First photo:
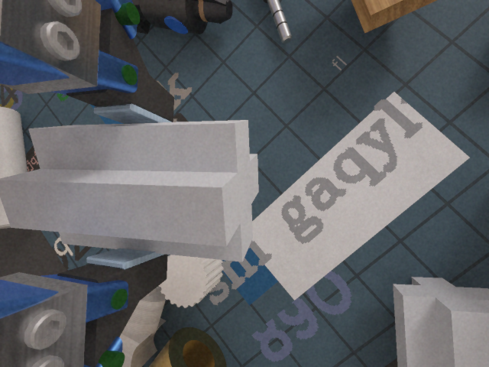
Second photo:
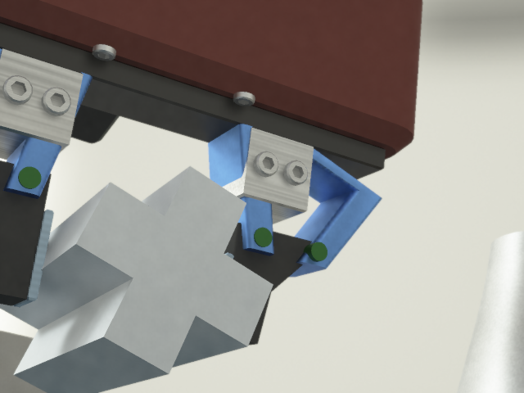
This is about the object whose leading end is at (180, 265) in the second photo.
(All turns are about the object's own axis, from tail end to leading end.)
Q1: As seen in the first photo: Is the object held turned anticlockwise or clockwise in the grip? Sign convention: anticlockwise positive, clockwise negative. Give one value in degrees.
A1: 19
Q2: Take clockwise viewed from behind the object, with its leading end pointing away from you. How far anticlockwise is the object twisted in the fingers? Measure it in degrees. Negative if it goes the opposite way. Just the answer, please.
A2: 19
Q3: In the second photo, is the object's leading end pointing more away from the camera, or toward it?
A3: toward
